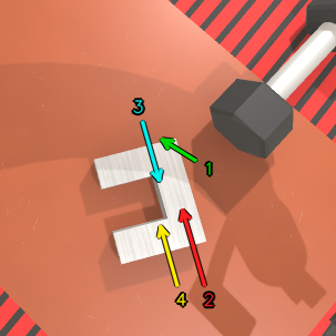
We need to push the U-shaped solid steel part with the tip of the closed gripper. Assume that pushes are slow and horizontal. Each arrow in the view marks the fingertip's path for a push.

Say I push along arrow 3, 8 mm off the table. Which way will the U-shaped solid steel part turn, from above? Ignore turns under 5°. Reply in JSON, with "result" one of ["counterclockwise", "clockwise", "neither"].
{"result": "clockwise"}
